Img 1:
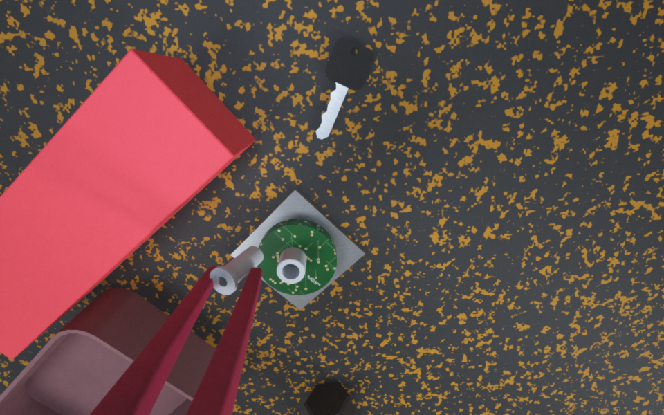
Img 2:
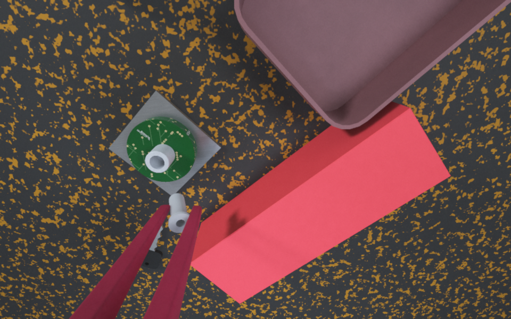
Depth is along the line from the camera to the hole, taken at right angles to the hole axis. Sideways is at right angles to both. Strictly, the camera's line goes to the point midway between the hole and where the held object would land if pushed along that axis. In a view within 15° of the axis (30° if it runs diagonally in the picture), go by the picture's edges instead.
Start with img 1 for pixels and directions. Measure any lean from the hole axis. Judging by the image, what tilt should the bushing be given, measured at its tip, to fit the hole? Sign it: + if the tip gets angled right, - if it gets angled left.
-19.0°

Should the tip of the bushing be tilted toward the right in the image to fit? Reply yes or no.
no

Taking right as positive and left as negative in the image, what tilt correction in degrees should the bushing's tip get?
-19.0°

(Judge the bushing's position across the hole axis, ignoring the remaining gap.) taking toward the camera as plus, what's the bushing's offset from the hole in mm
+14.2 mm

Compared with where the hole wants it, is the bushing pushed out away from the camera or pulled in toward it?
Pulled in

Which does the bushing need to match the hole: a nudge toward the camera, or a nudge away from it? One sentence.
It needs a nudge away from the camera.

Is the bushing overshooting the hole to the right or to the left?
left

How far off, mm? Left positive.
21.3 mm

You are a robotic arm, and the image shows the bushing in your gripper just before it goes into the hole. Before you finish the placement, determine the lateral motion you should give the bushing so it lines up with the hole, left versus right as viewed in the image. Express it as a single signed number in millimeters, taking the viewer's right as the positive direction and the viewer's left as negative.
+21.3 mm
